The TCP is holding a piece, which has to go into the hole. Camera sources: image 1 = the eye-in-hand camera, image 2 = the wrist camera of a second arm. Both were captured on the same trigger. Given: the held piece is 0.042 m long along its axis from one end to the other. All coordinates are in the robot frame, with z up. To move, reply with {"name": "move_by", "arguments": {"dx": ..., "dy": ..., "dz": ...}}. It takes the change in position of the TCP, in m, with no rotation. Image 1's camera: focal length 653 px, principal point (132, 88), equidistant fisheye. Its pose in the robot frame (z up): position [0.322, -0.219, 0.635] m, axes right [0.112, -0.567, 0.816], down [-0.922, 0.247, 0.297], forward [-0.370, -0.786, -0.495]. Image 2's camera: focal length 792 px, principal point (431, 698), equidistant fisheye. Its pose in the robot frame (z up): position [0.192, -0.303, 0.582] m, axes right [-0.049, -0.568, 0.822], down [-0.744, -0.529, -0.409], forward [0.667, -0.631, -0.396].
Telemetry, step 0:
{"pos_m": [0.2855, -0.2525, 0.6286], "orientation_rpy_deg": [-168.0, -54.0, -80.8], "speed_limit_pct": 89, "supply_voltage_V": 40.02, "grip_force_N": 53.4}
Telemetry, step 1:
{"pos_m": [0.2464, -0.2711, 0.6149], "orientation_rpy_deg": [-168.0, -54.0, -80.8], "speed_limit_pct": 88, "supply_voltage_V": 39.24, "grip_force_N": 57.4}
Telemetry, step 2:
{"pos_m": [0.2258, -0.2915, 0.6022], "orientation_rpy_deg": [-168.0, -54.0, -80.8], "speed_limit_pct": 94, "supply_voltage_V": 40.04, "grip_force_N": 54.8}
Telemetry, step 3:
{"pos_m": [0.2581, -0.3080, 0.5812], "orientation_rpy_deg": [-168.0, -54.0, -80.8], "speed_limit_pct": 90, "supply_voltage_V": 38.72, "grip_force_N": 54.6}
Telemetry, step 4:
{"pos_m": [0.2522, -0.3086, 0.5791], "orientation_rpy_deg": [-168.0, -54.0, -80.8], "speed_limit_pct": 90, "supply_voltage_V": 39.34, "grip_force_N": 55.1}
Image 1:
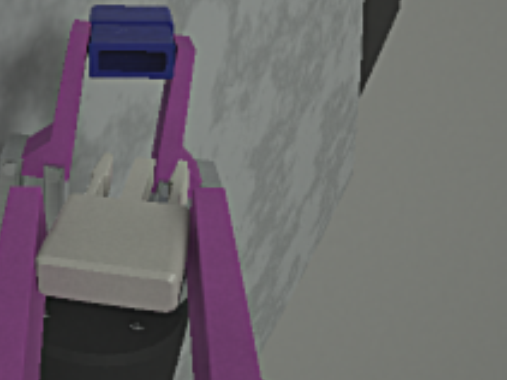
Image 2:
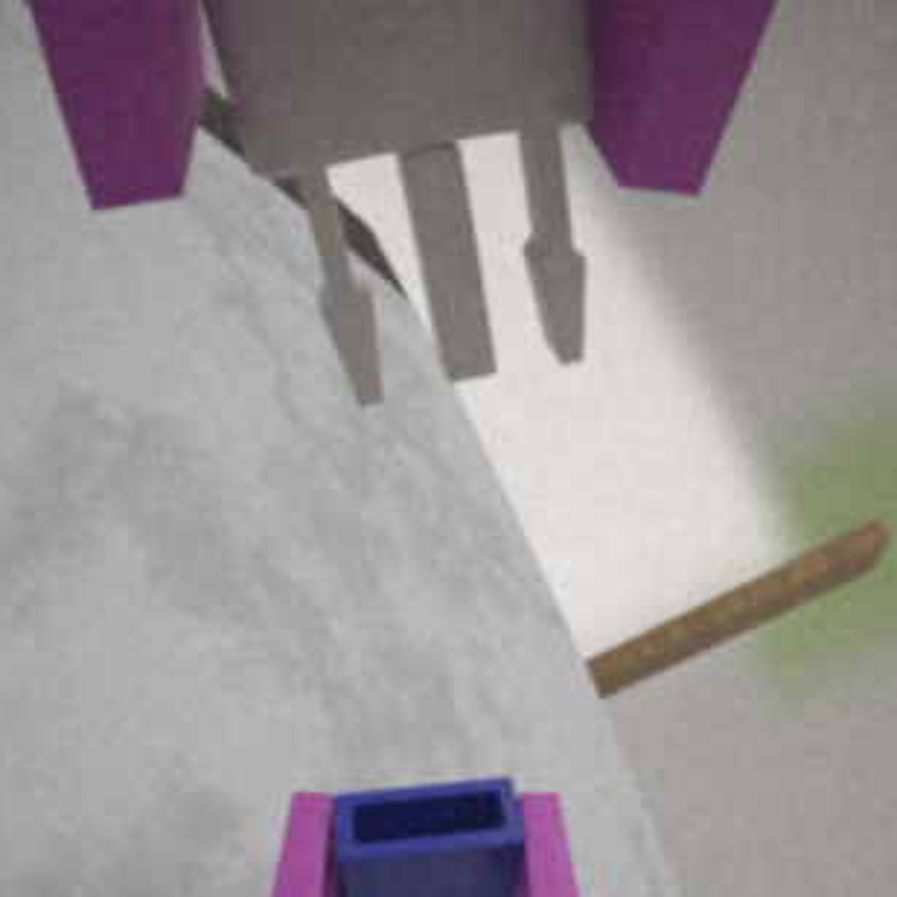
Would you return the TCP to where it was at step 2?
{"name": "move_by", "arguments": {"dx": -0.0264, "dy": 0.0171, "dz": 0.0231}}

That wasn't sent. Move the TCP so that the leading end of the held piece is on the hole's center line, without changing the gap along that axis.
{"name": "move_by", "arguments": {"dx": 0.0012, "dy": 0.0012, "dz": -0.0017}}

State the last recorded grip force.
55.1 N
